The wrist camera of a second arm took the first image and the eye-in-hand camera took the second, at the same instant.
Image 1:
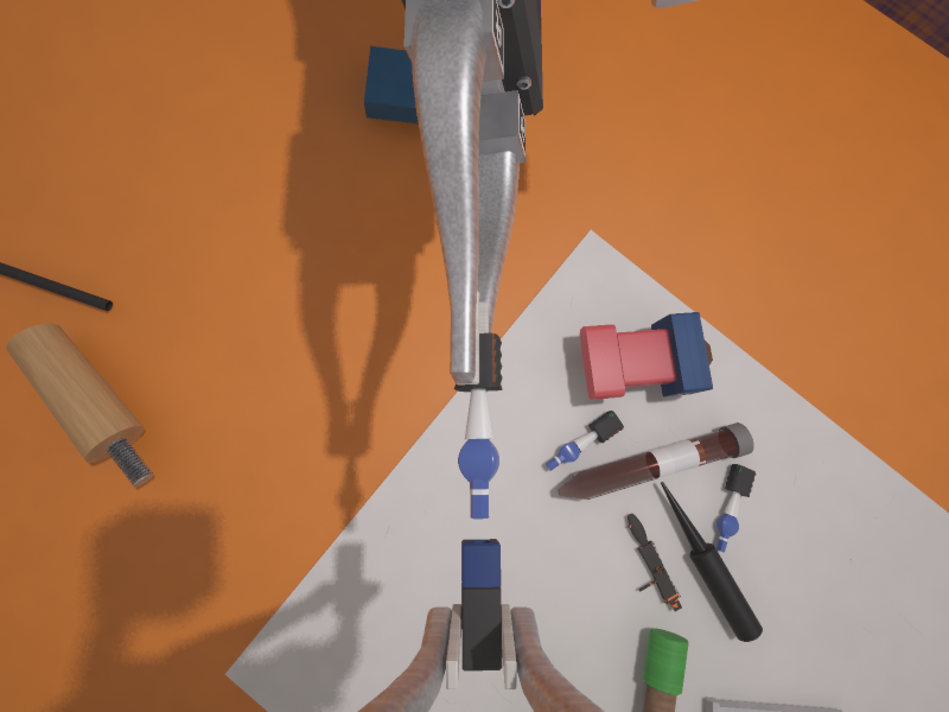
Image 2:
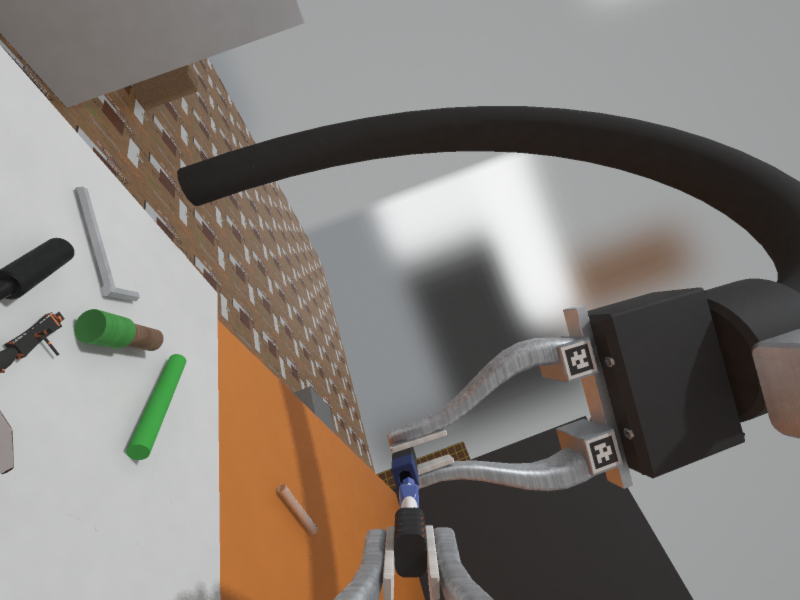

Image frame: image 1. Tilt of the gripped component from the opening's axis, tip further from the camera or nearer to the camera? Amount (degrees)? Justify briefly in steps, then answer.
If it were straight, the gripped component would be seen about 84° from end-on
It's seen about 84° from end-on
Its tail end leans 84 - 84 = 0°
=> 0°

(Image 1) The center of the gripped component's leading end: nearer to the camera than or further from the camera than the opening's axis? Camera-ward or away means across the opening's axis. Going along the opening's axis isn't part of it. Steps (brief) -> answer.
Image 1: tip at [479, 518], opening at [480, 541]
Image 2: tip at [408, 483], opening at [405, 477]
Let g be the gap along the axis, d the offset away from image 1's camera, and s the offset to the right in image 1
s ≈ -0.2 mm
In image 1 it looks 5.7 mm out along the axis: 0.99 g + 0.14 d = 5.7
In image 2 it looks 1.3 mm across the axis (right is positive): -0.97 d - 0.24 s = 1.3
Solving: g = 5.9 mm, d = -1.3 mm
=> Nearer
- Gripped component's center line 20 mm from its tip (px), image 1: [478, 439]
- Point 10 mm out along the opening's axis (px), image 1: [480, 501]
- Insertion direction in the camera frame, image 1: [0.01, 0.98, -0.21]
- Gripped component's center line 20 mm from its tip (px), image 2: [409, 507]
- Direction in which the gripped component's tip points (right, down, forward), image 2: [-0.01, 0.02, 1.00]
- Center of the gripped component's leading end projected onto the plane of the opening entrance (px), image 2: [408, 477]
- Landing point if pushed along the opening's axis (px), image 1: [479, 542]
